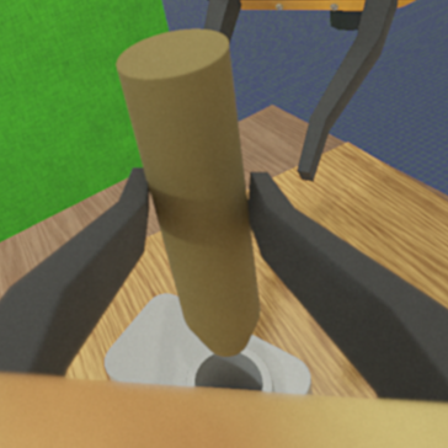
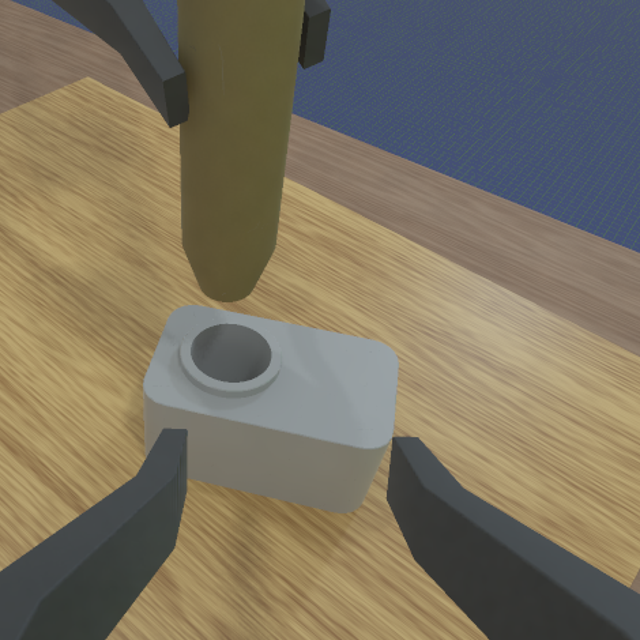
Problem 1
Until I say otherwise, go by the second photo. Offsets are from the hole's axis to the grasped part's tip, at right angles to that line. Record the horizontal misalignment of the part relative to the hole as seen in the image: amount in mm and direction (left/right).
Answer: 4.5 mm left
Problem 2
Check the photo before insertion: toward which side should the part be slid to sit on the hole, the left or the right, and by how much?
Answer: The right, 4.5 mm
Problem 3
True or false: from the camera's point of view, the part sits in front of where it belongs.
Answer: True
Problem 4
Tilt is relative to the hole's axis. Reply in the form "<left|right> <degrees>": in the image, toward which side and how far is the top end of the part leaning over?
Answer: left 2
